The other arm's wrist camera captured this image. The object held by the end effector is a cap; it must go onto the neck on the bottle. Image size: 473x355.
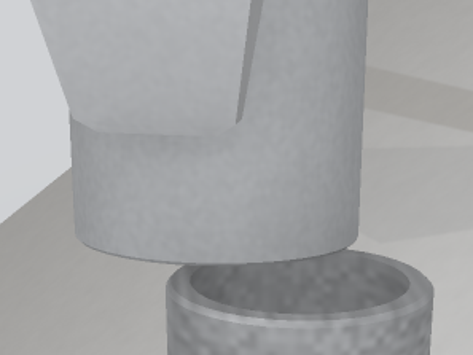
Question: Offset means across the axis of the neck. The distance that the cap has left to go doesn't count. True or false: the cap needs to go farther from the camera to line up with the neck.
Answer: False
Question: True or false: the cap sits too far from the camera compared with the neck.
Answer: True
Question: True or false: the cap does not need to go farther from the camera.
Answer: True
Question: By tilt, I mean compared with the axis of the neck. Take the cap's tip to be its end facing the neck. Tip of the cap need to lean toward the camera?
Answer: No
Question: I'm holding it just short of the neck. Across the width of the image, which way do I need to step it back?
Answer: To the right.
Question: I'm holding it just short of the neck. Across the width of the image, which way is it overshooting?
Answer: To the left.
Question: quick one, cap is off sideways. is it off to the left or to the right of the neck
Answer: to the left
